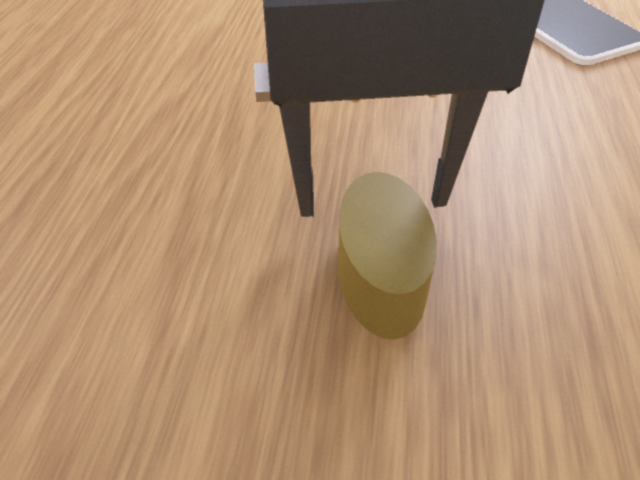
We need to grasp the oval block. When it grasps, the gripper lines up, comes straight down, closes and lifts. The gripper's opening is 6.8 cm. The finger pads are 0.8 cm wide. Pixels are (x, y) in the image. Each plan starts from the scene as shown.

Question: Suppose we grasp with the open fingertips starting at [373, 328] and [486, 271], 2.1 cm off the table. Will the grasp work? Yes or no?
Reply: No

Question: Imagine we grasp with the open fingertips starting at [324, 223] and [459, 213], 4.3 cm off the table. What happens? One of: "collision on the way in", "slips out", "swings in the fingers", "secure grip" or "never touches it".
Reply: never touches it

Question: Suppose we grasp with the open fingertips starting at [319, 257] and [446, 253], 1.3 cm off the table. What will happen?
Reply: It's held firmly, and lifts cleanly.

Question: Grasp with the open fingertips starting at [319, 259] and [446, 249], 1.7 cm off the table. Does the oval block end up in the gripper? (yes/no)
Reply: yes

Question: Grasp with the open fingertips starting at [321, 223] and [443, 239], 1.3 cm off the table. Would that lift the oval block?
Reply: Yes.

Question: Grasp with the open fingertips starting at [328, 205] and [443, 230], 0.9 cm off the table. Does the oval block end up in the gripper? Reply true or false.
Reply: false

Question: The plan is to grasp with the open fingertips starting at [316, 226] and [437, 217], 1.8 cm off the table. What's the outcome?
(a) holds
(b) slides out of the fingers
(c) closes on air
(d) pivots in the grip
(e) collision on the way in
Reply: a

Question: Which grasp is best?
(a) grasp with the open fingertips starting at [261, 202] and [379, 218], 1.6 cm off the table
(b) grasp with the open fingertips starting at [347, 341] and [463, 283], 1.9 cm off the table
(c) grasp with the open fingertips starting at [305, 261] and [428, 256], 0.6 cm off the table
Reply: (c)

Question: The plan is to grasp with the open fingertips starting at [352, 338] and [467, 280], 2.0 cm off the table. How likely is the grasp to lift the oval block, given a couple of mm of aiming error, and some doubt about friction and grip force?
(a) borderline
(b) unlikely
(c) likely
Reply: b

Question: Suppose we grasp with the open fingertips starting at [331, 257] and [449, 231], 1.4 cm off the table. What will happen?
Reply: It's held firmly, and lifts cleanly.
